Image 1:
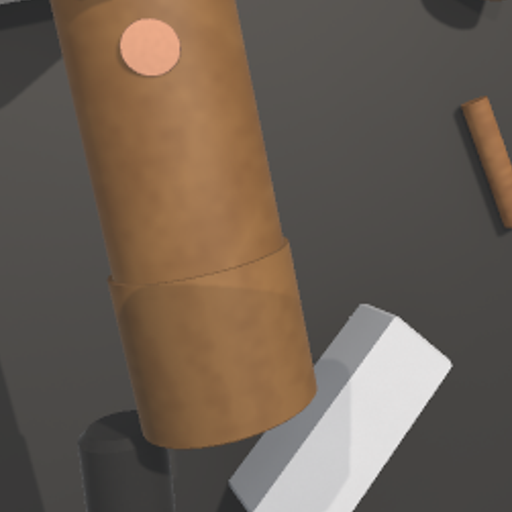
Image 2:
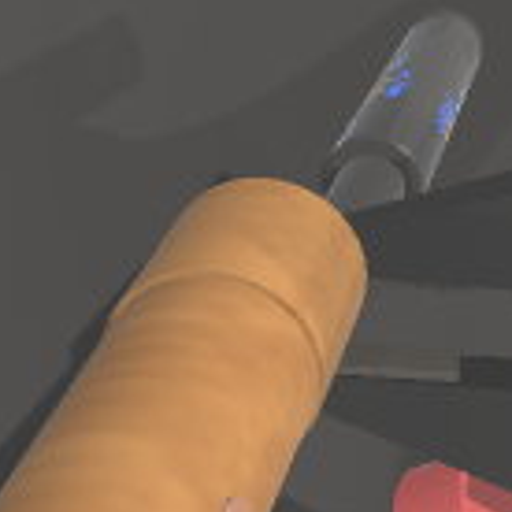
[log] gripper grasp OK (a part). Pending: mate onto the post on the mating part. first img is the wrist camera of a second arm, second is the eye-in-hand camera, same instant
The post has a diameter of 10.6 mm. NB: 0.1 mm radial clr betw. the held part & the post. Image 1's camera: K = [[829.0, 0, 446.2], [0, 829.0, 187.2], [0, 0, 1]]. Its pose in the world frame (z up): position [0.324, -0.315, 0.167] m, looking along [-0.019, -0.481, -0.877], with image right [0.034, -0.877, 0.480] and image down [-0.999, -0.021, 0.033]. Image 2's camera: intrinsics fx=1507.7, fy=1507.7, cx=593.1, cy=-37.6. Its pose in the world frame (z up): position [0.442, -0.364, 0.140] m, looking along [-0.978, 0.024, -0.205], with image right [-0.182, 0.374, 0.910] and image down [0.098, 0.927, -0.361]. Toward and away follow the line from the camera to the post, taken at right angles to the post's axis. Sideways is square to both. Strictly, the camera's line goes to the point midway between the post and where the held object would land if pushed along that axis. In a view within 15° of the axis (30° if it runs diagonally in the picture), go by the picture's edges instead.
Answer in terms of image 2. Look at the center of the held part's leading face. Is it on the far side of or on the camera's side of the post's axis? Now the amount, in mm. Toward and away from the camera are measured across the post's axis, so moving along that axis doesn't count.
12.5 mm to the camera's side
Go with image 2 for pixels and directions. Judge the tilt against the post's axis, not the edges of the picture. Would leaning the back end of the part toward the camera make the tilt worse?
No
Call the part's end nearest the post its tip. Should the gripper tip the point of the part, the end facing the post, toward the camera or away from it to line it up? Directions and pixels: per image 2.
Away from it
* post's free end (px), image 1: (121, 424)
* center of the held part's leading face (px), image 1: (232, 408)
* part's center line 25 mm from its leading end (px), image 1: (191, 217)
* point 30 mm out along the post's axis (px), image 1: (94, 192)
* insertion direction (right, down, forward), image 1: [0.04, 0.98, 0.18]
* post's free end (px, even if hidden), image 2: (268, 383)
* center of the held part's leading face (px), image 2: (267, 268)
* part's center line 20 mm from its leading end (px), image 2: (211, 372)
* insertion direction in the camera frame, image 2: [0.03, -0.19, 0.98]
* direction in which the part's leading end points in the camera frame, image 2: [0.06, -0.30, 0.95]
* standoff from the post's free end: 1.4 mm
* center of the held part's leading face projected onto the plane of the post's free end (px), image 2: (270, 263)
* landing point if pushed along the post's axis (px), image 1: (233, 418)
